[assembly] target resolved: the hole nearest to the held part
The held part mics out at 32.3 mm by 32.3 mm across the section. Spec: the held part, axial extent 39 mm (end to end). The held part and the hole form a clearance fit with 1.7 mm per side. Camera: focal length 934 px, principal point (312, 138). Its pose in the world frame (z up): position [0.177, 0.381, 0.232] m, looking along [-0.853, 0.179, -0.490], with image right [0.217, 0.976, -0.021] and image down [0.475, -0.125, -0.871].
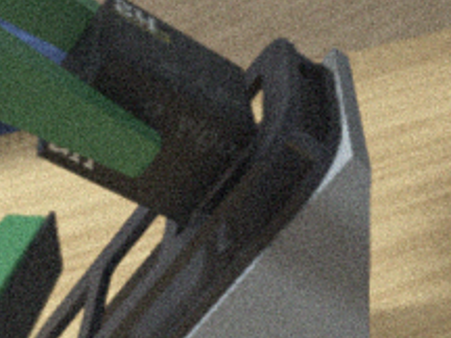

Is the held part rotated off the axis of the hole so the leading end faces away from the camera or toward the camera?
away
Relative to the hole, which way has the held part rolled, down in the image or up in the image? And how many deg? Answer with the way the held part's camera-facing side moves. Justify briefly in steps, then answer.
Across its leading end, its midline runs from (177, 189) to (251, 97)
Matched to the hole, that would run from (177, 188) to (251, 98)
So it's rolled about 2° up in the image
Answer: up, 2 degrees
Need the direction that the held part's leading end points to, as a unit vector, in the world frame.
[-0.01, 0.78, -0.63]
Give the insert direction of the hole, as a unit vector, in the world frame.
[0.13, 0.77, -0.63]
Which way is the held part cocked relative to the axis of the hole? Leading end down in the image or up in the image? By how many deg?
up, 3 degrees
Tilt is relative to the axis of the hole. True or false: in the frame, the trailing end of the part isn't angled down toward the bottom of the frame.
False
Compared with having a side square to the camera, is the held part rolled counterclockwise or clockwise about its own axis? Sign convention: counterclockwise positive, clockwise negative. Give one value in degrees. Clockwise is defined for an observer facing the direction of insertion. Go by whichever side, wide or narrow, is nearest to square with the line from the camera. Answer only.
-26
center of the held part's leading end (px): (213, 144)
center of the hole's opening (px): (219, 152)
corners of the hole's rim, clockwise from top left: (261, 70), (262, 136), (174, 241), (185, 165)
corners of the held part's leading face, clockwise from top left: (243, 66), (260, 132), (181, 228), (173, 154)
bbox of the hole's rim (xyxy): [174, 70, 262, 241]
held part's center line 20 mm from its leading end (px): (145, 108)
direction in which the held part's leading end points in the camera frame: [0.77, 0.44, 0.46]
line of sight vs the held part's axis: 68 degrees
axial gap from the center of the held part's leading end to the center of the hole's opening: 2.4 mm
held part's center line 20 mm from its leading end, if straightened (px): (145, 102)
